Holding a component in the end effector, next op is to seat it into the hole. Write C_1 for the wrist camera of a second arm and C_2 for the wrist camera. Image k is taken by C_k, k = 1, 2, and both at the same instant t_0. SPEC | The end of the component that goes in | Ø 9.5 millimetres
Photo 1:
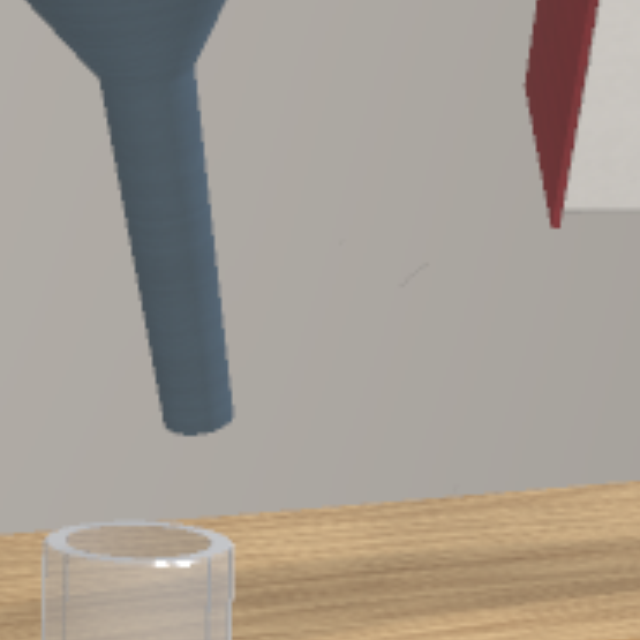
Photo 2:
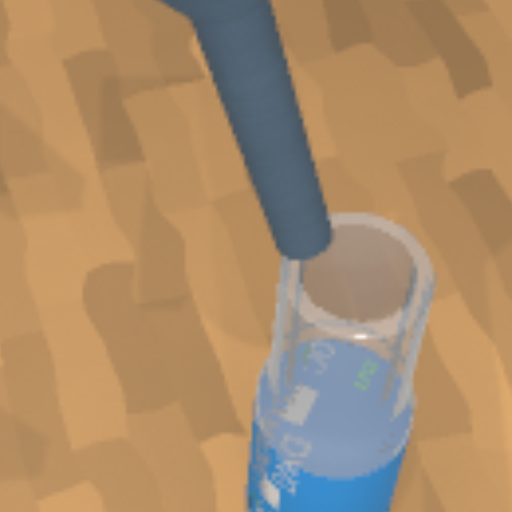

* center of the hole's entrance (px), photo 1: (138, 540)
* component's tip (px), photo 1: (198, 418)
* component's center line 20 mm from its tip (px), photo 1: (172, 246)
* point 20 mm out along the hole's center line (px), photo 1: (142, 365)
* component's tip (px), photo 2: (304, 239)
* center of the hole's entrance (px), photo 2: (357, 271)
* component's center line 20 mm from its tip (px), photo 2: (266, 122)
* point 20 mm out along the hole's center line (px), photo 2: (373, 183)
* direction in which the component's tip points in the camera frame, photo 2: [0.29, 0.75, 0.59]
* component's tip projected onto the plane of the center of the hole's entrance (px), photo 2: (296, 305)
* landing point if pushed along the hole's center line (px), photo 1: (194, 559)
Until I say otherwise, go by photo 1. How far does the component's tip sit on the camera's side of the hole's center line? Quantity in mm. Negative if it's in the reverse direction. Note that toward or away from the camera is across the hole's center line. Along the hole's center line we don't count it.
8.5
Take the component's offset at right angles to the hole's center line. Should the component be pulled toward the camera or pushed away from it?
pushed
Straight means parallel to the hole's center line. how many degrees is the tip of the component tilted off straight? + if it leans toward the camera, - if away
-18°
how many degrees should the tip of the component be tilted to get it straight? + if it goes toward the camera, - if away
+18°
